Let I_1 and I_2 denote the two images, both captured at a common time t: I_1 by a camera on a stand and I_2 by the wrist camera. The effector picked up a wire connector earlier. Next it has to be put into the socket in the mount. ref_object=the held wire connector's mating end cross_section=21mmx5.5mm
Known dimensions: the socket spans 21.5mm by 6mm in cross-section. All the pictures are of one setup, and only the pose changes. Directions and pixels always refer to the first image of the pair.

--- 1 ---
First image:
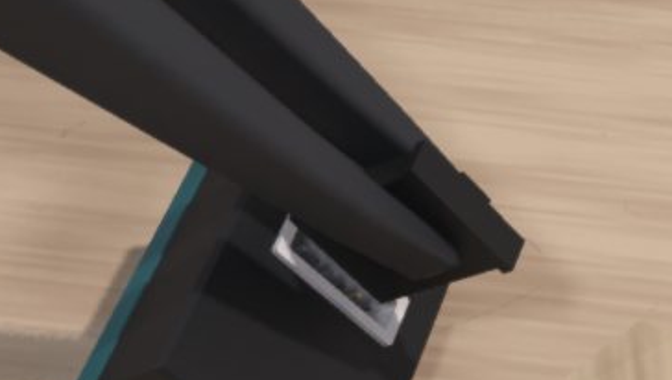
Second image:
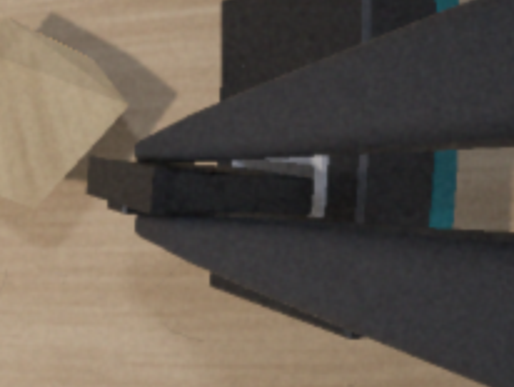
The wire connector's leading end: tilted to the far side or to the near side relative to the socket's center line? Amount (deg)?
0°
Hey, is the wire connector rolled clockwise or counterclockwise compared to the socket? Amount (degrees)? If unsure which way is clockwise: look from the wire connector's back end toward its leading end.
clockwise, 1°
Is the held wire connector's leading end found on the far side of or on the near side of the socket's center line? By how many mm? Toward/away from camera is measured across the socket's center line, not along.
near side, 1.1 mm
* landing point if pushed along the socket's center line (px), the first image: x=331, y=254
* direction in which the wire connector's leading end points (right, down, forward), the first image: [-0.76, 0.19, 0.62]
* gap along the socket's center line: 2.3 mm

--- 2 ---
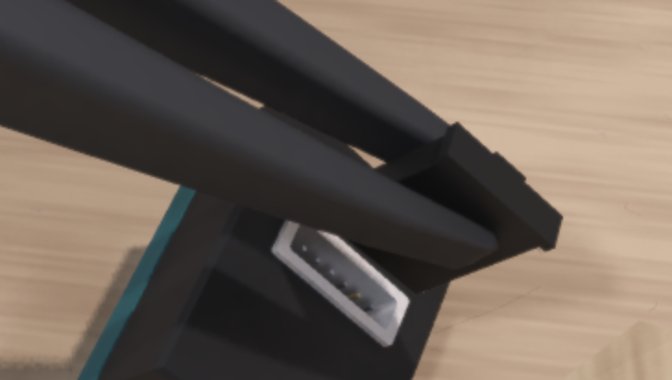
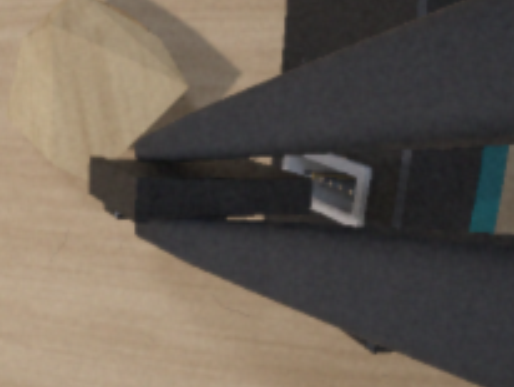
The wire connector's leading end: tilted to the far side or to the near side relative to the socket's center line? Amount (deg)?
near side, 2°
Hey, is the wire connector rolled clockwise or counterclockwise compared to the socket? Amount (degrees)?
counterclockwise, 3°
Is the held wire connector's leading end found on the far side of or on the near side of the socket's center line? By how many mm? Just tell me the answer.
near side, 2.2 mm
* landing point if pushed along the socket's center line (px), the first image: x=327, y=260
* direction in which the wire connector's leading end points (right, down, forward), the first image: [-0.76, 0.25, 0.60]
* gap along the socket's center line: 10.3 mm

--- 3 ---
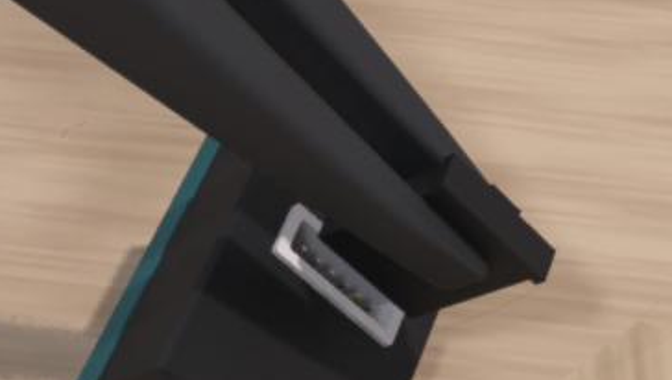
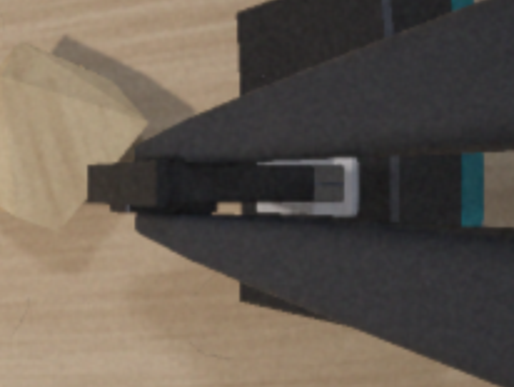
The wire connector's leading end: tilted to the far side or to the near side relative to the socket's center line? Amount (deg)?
0°
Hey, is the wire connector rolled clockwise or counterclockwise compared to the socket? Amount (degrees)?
0°
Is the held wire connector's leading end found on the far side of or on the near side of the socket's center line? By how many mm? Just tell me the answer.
0.0 mm
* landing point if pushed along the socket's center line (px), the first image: x=345, y=275
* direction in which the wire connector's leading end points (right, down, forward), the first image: [-0.75, 0.21, 0.62]
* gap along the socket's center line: 5.8 mm

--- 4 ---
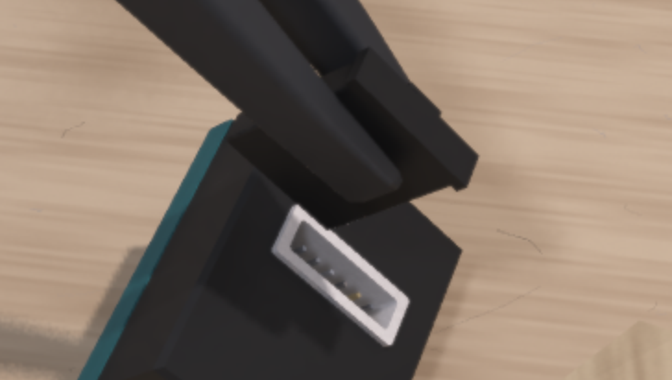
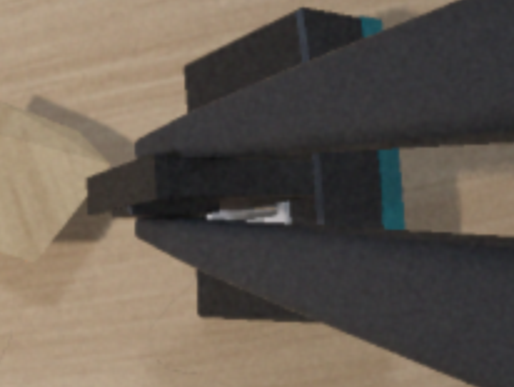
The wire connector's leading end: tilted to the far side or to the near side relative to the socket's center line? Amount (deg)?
near side, 1°
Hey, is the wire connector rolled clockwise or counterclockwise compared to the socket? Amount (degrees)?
counterclockwise, 1°
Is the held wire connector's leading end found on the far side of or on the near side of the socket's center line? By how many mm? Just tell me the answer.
near side, 12.7 mm
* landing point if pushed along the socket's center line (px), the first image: x=241, y=191
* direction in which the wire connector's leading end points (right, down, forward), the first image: [-0.77, 0.20, 0.60]
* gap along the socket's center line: 9.6 mm
